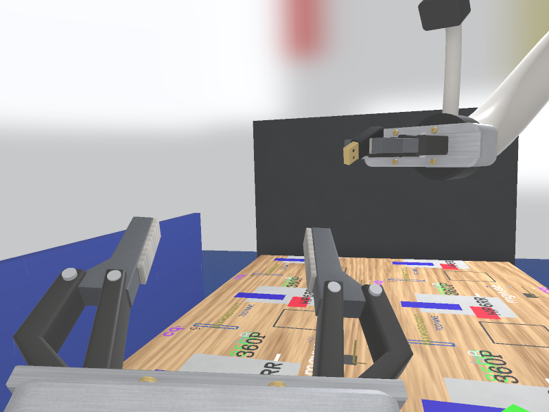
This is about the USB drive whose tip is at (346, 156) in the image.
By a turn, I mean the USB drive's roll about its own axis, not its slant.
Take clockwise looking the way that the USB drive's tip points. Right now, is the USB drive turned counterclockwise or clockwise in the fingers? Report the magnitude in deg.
13.5° counterclockwise
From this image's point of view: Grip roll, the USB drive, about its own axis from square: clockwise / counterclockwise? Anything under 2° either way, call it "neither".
clockwise
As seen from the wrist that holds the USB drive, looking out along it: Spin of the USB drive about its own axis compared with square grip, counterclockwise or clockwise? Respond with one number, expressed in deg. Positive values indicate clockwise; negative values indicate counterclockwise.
-13.5
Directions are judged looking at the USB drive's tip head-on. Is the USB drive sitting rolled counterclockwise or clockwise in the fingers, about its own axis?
clockwise
